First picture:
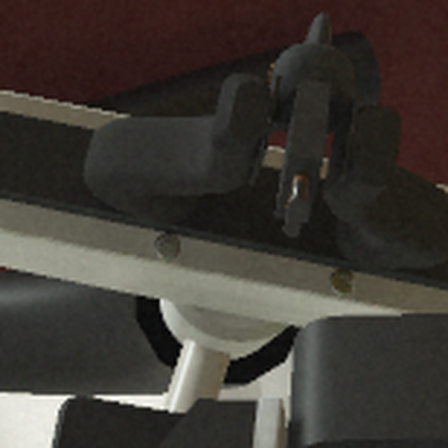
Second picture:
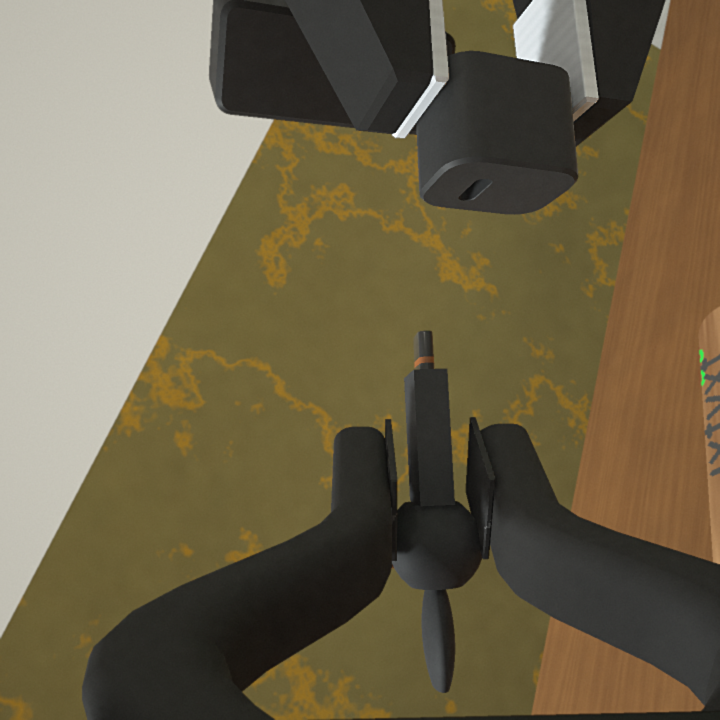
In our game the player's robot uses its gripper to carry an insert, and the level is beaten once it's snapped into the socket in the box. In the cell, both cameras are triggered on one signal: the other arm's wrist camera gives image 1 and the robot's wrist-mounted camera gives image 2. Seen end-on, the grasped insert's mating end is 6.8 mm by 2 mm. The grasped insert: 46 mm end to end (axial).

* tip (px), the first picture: (294, 218)
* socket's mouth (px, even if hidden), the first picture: (362, 359)
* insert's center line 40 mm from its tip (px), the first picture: (316, 48)
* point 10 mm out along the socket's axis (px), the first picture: (361, 294)
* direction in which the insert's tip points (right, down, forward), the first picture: [0.00, 0.72, -0.70]
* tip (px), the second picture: (422, 334)
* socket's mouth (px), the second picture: (475, 190)
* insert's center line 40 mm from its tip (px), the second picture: (438, 638)
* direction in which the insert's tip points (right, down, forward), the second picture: [-0.04, -0.99, 0.13]
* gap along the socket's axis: 21.2 mm
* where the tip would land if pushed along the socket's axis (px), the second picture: (416, 190)
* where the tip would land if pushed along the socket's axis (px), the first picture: (284, 346)

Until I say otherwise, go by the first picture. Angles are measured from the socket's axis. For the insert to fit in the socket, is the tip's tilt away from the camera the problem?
Yes

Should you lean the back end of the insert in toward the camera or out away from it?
away

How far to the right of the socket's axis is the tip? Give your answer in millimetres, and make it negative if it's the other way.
-8.3

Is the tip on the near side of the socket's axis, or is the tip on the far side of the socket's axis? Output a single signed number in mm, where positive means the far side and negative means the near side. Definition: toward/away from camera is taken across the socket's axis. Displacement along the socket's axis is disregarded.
-1.7

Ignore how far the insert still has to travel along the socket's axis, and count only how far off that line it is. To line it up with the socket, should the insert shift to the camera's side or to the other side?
the other side

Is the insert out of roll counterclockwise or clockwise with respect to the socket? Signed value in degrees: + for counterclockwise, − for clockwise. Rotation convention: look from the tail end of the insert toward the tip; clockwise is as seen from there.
15

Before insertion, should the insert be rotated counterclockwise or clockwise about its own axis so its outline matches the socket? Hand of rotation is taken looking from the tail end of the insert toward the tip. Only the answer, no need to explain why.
clockwise

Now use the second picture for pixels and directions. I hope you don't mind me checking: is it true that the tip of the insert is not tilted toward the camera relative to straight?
No

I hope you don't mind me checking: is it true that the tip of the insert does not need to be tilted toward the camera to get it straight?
Yes
